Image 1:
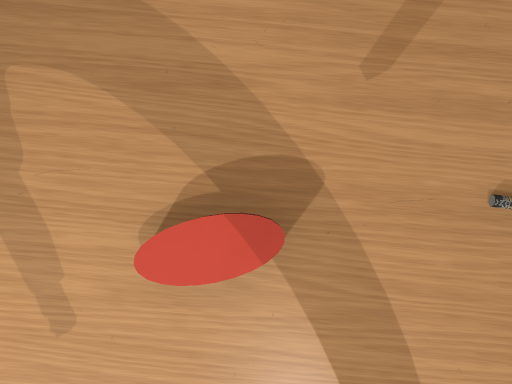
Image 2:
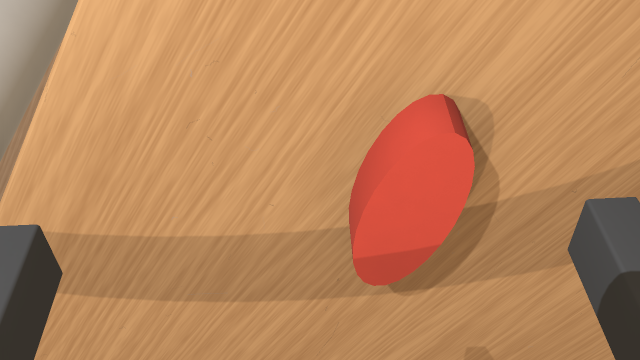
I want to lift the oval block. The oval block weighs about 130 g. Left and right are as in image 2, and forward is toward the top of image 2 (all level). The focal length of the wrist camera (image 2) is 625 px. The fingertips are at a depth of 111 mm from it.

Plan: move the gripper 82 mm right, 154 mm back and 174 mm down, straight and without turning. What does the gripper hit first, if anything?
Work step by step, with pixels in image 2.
Path of the gripper's tip: (315, 238) to (453, 184)
Height above the table: 180 mm to 6 mm
After 228 mm, a finger hits the oval block at (362, 214).
Answer: The oval block

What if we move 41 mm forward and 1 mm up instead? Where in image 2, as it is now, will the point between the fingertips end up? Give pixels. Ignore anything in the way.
(313, 37)
